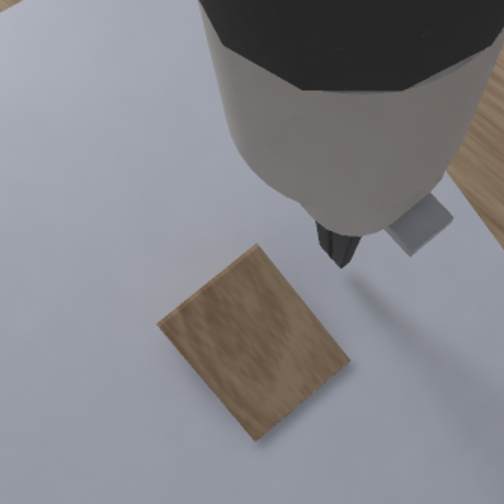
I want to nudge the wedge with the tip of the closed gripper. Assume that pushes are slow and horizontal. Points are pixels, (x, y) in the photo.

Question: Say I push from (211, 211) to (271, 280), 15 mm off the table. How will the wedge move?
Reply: It slides, and turns clockwise by about 25° (seen from above).
